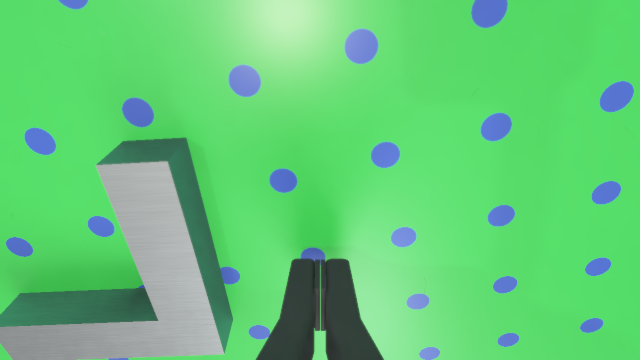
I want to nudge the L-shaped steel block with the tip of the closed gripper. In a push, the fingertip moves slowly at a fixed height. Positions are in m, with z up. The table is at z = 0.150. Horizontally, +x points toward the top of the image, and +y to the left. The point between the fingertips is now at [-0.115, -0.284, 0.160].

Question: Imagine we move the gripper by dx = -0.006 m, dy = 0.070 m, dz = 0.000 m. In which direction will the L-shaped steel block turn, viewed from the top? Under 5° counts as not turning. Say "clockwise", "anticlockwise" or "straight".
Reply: straight
